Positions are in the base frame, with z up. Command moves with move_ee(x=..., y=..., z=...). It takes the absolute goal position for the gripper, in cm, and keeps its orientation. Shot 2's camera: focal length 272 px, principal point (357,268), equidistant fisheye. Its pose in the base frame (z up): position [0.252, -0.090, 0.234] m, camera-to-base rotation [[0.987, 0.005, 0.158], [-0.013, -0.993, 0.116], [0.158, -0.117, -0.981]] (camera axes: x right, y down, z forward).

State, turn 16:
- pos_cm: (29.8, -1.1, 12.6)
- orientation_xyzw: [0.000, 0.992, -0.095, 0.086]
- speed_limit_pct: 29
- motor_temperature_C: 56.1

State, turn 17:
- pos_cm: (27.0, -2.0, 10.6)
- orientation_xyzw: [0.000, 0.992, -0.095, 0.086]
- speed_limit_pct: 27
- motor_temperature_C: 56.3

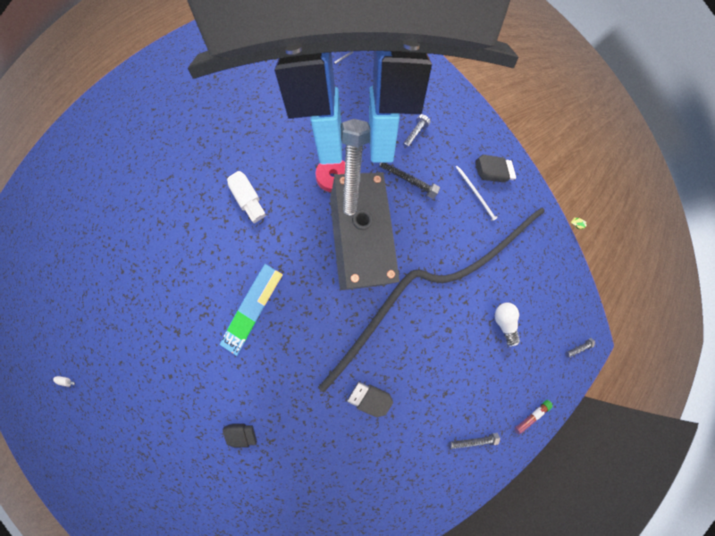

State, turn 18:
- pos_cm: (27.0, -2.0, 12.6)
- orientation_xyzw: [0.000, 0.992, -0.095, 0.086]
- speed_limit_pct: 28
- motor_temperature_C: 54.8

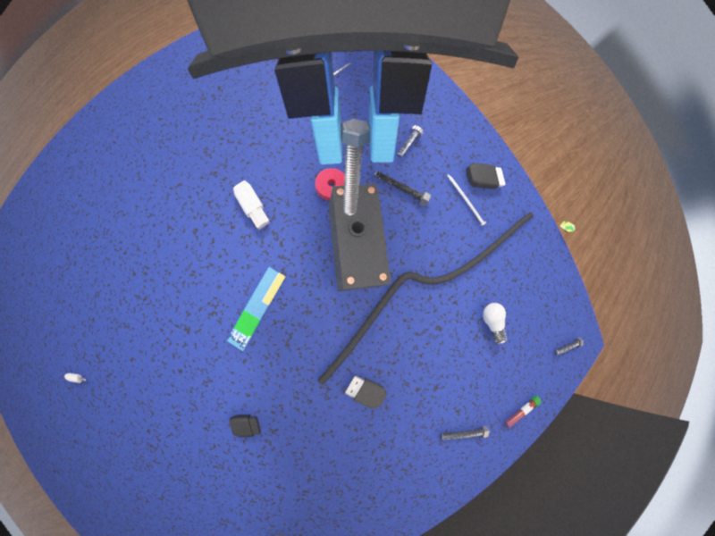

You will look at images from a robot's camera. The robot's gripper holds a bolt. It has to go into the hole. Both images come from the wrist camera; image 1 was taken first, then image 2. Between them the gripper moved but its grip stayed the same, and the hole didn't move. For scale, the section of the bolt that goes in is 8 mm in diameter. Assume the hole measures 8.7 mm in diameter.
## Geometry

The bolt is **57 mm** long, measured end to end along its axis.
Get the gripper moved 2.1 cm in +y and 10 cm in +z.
move_ee(x=27.0, y=0.1, z=22.6)
